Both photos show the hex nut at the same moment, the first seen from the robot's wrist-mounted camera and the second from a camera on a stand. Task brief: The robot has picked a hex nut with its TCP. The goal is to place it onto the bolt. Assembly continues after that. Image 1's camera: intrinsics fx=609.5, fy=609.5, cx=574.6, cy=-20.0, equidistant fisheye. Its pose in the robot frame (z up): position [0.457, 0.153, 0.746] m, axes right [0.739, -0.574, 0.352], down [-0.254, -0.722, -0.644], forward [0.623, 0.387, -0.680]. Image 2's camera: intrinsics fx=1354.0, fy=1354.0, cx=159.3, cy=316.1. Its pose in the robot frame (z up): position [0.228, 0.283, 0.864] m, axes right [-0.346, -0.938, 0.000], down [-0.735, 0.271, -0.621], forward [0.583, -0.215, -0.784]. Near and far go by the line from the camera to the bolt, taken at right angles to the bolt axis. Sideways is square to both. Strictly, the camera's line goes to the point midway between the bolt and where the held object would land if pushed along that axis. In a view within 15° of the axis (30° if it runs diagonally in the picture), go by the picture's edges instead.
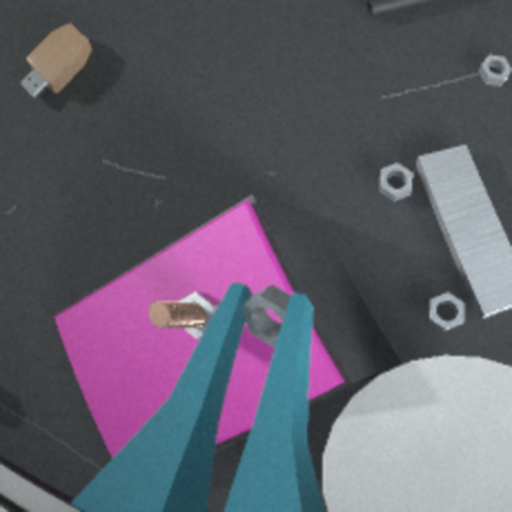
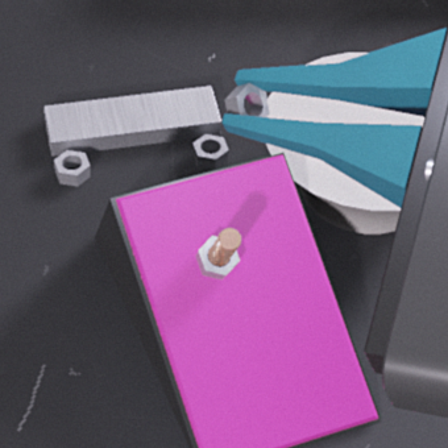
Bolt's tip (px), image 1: (158, 314)
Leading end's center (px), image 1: (279, 309)
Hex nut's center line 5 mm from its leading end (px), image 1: (267, 322)
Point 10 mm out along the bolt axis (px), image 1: (129, 313)
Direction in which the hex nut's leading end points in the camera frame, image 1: [0.03, 0.00, 1.00]
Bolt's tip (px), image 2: (230, 238)
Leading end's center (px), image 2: (240, 108)
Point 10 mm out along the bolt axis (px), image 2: (238, 226)
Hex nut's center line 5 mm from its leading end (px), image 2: (253, 105)
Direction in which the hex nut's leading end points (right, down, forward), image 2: [-0.57, 0.04, 0.82]
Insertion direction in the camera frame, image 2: [-0.15, 0.24, 0.96]
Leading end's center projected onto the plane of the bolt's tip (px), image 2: (236, 116)
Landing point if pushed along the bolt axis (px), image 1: (292, 309)
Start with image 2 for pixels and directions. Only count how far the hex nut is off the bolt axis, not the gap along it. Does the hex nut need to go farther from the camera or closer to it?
Closer to the camera, by 29.7 mm.
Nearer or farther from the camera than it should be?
farther
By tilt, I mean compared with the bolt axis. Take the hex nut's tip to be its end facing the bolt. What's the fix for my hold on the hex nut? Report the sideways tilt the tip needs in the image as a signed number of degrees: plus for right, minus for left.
28°
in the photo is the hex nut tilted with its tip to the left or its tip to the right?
left
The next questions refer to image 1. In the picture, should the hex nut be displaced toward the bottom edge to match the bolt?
Yes
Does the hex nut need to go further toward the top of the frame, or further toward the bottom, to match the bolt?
Further toward the bottom
